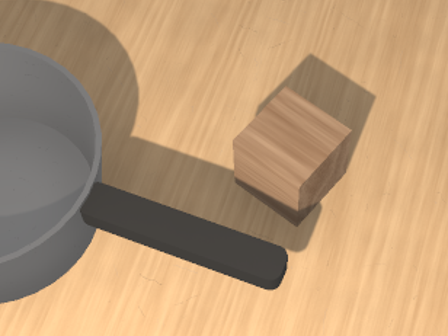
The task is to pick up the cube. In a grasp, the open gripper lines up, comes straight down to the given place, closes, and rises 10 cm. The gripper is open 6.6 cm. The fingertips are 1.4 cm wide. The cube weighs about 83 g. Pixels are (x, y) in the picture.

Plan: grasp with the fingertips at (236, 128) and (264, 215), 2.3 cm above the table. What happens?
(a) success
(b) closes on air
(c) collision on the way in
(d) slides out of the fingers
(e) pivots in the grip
d
